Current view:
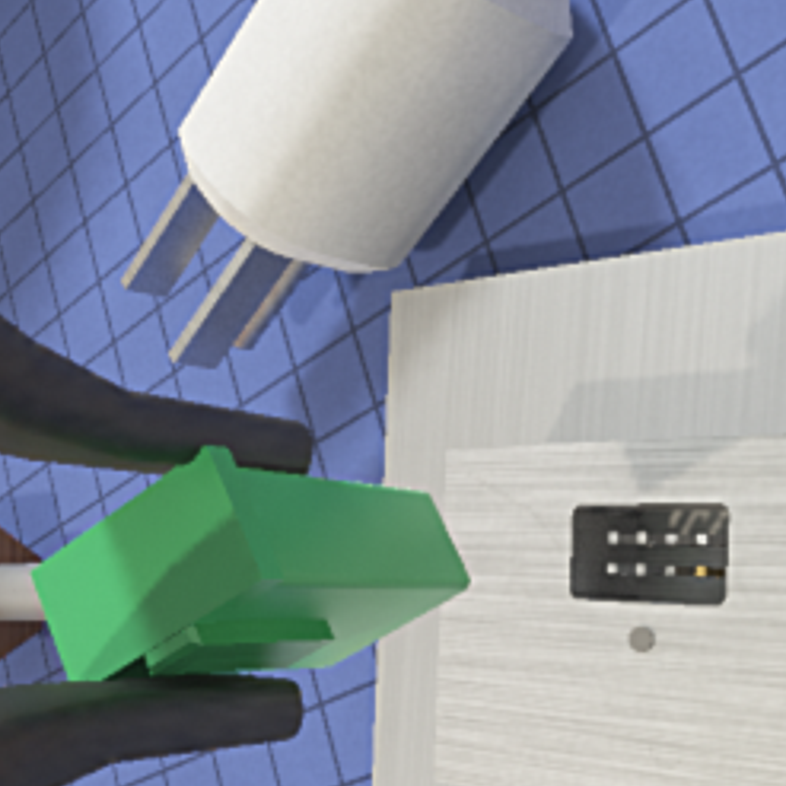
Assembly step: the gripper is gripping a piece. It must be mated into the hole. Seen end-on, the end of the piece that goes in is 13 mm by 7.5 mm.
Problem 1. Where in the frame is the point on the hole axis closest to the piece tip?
[438, 539]

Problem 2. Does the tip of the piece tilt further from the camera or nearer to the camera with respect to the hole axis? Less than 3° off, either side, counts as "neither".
further

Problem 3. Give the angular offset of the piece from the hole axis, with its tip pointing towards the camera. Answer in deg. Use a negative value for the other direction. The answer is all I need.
-9.9

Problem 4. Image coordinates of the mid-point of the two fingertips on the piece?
[262, 579]

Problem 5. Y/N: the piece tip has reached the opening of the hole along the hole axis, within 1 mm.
no

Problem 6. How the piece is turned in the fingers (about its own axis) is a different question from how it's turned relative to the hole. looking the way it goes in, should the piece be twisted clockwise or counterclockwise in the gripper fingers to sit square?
clockwise

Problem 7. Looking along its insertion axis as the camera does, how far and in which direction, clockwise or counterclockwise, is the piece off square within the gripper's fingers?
It's 29.6° counterclockwise off square in the fingers.

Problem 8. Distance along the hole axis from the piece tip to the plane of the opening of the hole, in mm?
26 mm

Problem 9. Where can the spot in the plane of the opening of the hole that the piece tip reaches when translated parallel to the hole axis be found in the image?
[585, 588]

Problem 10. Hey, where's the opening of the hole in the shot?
[645, 553]

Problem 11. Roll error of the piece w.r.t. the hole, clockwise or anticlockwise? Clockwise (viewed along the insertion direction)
anticlockwise

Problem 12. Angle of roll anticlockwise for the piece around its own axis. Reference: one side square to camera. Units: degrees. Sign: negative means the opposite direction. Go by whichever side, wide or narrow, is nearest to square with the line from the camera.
+28.8

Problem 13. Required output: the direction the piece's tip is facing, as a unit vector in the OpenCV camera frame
[0.64, 0.02, 0.77]

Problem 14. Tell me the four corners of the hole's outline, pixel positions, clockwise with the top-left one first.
[572, 504], [730, 502], [726, 607], [568, 599]

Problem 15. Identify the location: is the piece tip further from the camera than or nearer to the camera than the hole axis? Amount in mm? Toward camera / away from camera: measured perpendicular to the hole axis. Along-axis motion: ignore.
5 mm further

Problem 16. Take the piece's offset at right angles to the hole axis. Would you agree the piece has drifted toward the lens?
No
